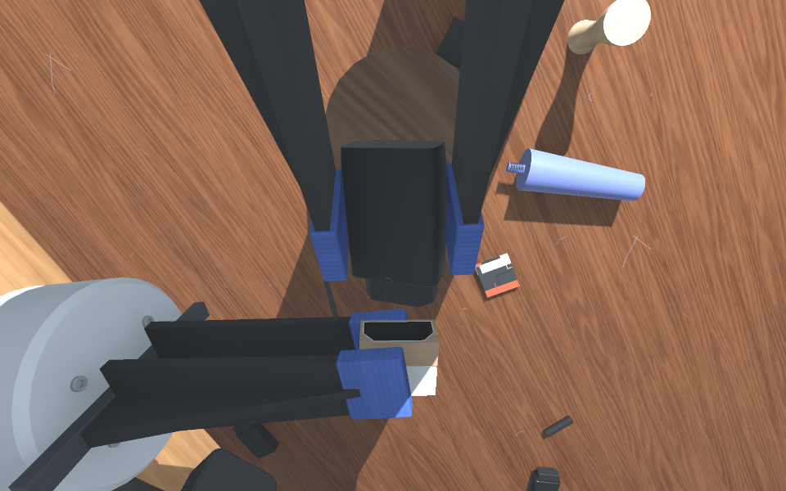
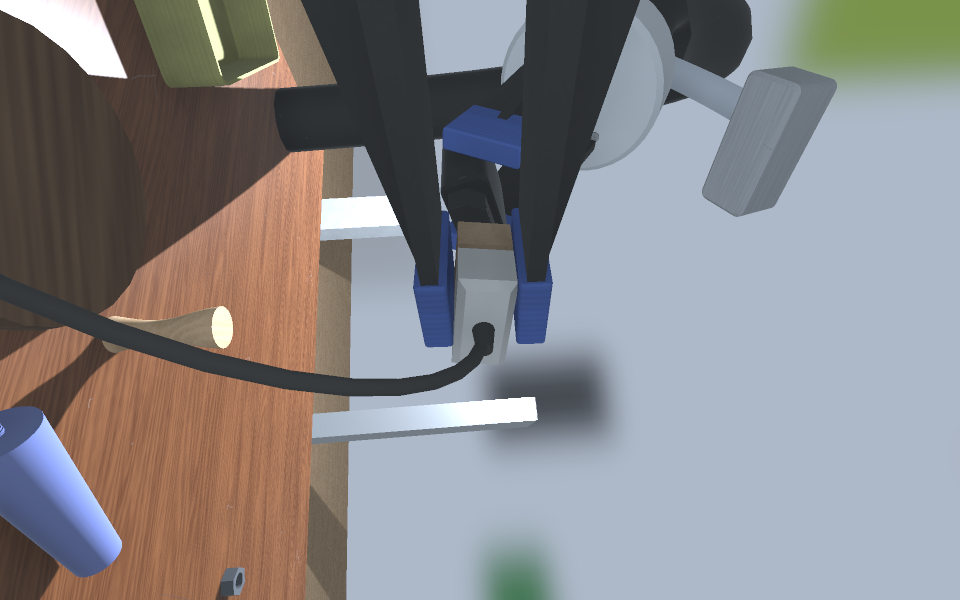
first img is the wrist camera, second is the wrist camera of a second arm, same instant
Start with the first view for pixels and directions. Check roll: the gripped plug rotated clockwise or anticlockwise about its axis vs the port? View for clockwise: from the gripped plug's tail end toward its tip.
Clockwise
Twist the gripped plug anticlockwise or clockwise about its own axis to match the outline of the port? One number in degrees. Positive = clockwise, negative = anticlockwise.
-23
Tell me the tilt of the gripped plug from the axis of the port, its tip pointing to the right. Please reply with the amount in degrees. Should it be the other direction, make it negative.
4
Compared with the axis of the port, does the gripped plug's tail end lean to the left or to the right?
Left
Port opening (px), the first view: [398, 330]
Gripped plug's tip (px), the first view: [399, 296]
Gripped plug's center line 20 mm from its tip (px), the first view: [397, 238]
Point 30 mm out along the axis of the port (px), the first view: [400, 248]
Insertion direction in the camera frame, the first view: [-0.01, 0.92, 0.40]
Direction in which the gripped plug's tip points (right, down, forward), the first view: [0.05, 0.92, 0.40]
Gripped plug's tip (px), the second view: [477, 237]
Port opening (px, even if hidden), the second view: [479, 265]
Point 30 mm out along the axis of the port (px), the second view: [475, 207]
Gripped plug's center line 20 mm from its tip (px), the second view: [475, 199]
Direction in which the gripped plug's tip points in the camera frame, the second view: [0.04, 0.69, -0.72]
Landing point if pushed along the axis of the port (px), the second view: [479, 266]
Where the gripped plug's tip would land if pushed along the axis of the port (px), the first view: [398, 331]
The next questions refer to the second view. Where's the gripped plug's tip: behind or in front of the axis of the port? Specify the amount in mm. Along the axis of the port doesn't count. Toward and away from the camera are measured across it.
Behind, 0.2 mm
